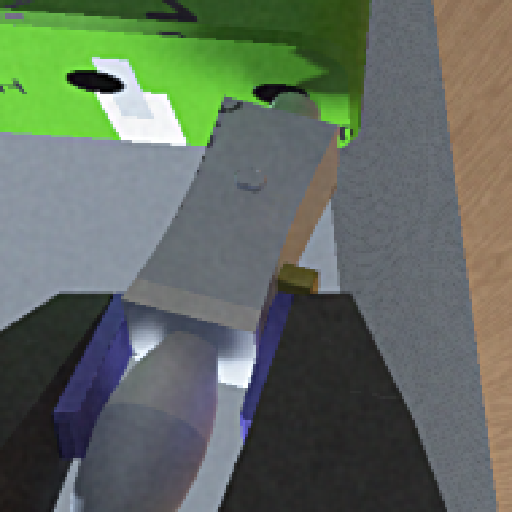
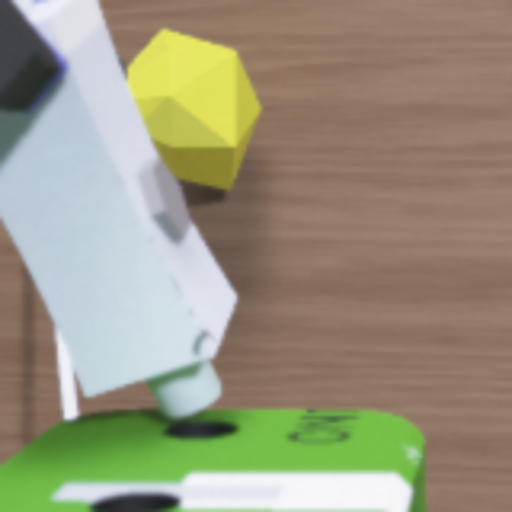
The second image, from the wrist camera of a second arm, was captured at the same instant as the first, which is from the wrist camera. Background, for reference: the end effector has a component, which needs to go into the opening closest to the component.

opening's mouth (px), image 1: (281, 95)
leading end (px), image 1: (297, 108)
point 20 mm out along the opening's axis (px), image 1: (259, 278)
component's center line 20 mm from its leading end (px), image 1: (229, 261)
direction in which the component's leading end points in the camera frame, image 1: [0.22, -0.73, 0.64]
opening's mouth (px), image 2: (201, 430)
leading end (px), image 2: (192, 401)
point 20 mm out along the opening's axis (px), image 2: (176, 164)
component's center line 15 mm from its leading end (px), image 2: (103, 225)
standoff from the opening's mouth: 2 mm
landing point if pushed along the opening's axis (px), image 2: (195, 424)
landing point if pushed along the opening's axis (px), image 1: (299, 92)

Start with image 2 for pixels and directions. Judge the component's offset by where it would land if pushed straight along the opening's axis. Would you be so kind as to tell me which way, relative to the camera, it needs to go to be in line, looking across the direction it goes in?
Toward the camera

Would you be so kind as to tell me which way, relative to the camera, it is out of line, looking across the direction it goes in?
Away from the camera

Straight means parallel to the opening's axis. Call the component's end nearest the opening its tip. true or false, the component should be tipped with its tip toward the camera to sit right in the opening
true

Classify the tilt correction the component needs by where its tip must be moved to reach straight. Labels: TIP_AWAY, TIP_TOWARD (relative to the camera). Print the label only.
TIP_TOWARD

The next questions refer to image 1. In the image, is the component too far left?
No

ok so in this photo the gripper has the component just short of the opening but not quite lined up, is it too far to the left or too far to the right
too far to the right
